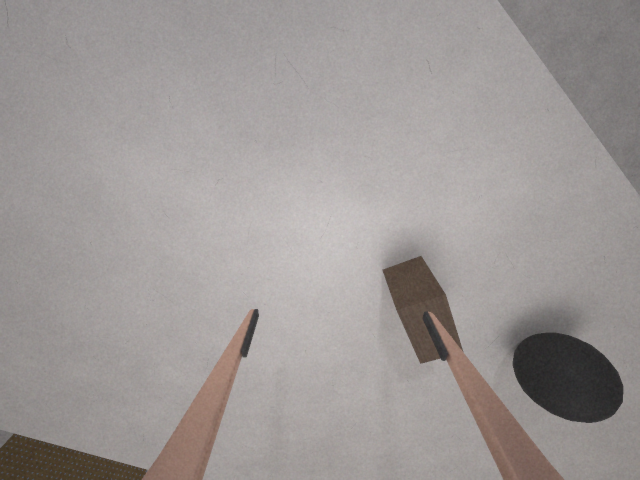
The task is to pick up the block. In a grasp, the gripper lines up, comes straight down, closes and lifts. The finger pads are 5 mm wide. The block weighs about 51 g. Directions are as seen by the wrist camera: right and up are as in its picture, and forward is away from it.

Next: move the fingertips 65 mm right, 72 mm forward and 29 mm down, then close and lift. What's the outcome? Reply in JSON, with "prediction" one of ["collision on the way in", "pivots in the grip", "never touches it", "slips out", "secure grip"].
{"prediction": "secure grip"}
